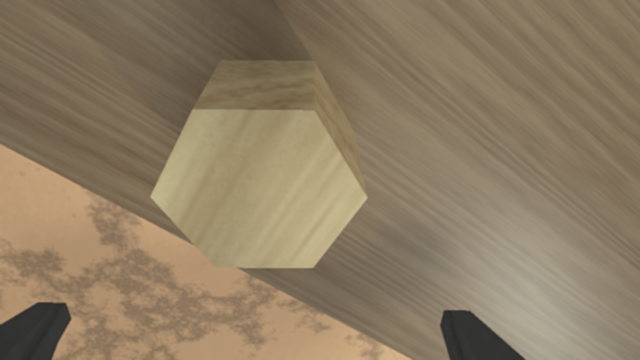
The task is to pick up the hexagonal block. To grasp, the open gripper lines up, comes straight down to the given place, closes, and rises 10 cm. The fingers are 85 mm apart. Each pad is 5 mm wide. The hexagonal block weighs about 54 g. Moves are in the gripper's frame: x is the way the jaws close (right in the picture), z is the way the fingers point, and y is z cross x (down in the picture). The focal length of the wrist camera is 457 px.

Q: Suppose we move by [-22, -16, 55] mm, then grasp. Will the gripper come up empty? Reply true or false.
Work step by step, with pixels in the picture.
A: Open fingertips: [64, 134] and [339, 142]
Their height above the table: 15 mm
Way in: a finger hits the hexagonal block at [344, 176].
Answer: true

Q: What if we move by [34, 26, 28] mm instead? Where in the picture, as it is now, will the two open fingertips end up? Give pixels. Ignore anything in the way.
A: [241, 299] and [510, 305]

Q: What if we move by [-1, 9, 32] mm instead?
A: [123, 246] and [407, 253]
